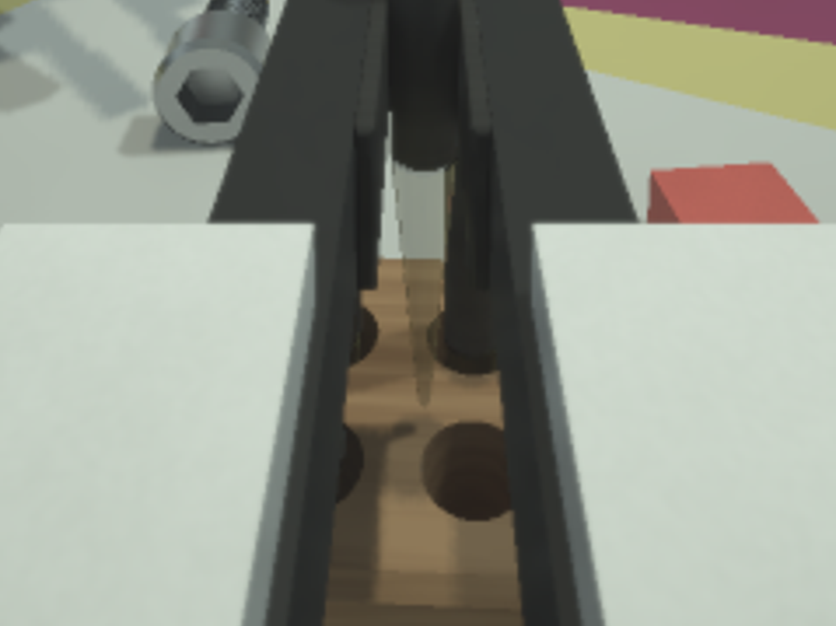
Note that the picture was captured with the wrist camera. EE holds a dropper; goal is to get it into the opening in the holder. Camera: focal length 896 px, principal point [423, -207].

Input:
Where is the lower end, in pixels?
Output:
[424, 401]
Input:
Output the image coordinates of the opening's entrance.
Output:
[474, 468]
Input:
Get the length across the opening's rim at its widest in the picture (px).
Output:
109 px
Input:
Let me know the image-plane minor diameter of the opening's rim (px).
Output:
99 px
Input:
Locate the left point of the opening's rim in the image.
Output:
[420, 466]
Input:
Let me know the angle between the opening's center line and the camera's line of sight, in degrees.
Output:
42 deg
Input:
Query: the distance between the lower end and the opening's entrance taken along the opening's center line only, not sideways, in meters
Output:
0.0037 m
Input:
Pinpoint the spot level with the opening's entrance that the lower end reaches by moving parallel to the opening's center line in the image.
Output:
[424, 425]
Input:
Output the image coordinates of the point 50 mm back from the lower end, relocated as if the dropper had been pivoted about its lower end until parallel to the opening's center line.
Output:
[424, 46]
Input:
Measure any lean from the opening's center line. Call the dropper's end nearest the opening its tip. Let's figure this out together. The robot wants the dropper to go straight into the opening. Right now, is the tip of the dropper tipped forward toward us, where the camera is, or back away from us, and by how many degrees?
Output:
Forward toward us, 3 degrees.
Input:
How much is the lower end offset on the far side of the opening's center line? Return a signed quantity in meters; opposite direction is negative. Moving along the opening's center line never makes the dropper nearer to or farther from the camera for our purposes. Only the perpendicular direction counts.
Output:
0.0058
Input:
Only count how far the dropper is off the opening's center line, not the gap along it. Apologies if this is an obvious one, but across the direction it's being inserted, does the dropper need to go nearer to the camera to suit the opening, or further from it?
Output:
nearer
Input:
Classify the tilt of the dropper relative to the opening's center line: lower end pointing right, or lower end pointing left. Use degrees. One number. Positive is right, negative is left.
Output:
0
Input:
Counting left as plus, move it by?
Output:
-6.4 mm
